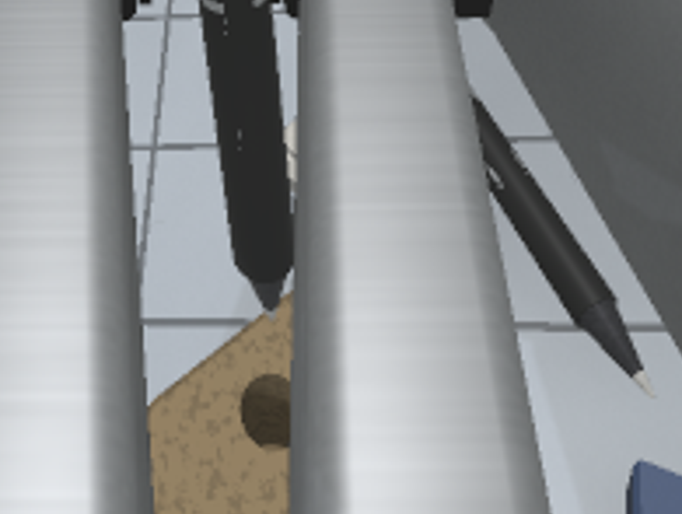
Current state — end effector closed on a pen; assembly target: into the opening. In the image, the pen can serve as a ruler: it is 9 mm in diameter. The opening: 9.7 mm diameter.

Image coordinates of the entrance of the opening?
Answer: (272, 411)

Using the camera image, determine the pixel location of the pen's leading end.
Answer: (272, 317)

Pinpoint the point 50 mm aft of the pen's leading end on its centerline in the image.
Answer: (240, 44)

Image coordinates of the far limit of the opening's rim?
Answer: (272, 373)

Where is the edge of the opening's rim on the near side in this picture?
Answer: (272, 451)

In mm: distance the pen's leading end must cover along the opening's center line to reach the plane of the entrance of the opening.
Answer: 16.9 mm

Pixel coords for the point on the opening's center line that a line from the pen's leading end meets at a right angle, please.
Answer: (272, 350)

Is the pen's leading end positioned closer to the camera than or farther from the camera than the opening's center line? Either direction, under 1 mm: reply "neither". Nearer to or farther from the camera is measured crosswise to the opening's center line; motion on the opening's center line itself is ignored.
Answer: farther

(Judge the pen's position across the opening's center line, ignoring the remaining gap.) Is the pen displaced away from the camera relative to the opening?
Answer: Yes

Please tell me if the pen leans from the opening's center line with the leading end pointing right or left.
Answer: right

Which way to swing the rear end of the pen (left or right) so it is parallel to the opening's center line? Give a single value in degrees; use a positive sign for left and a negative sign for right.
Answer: -4

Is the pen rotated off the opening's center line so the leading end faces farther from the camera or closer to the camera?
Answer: closer

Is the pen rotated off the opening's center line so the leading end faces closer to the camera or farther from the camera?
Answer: closer
